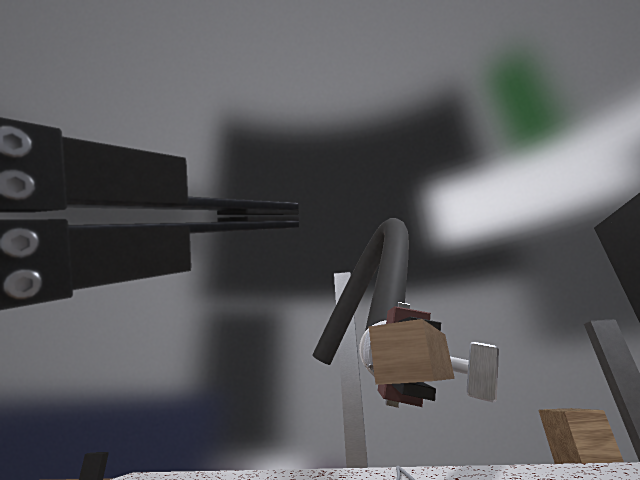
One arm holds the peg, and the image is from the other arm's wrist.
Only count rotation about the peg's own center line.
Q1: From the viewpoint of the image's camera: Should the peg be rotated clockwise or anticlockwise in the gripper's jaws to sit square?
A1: clockwise
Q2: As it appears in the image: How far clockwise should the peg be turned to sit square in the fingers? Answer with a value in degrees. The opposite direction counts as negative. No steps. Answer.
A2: 16
